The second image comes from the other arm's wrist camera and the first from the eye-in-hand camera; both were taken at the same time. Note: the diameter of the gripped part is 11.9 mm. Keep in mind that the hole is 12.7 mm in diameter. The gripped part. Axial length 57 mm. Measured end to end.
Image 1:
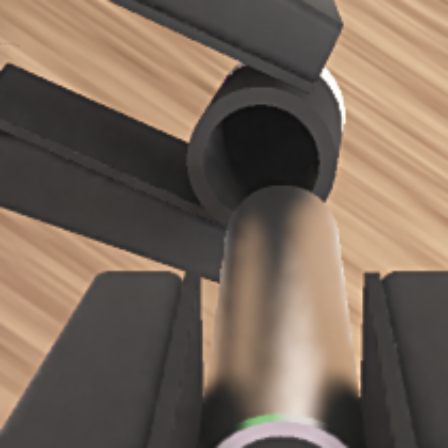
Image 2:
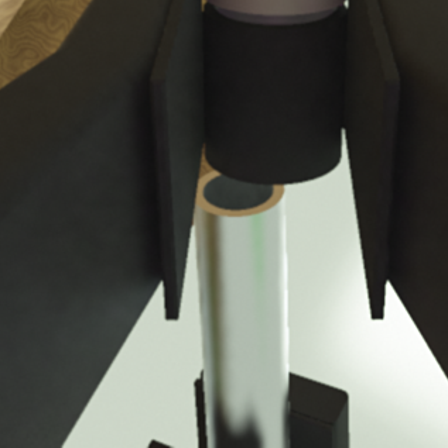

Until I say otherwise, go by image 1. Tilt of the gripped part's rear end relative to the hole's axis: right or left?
Right
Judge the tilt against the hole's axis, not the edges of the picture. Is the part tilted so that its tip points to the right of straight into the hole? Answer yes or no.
no
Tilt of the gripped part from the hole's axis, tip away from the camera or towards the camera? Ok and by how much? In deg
1° away
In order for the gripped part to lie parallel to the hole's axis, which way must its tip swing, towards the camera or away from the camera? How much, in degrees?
1° towards
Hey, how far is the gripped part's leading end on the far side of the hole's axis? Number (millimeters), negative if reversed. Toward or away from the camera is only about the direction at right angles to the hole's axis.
5
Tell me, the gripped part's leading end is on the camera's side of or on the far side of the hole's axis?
Far side
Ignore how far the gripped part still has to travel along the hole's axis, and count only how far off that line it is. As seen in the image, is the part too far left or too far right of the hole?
Too far right
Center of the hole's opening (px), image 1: (261, 163)
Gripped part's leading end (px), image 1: (282, 240)
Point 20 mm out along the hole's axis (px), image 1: (241, 214)
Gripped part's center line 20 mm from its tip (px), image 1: (282, 305)
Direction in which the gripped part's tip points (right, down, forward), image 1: [0.02, -0.42, 0.91]
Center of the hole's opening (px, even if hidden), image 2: (273, 152)
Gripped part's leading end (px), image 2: (238, 190)
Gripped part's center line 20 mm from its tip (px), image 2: (243, 316)
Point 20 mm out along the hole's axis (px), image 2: (271, 295)
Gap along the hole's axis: 8 mm
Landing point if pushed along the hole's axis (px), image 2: (238, 133)
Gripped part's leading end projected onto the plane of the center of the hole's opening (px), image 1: (287, 218)
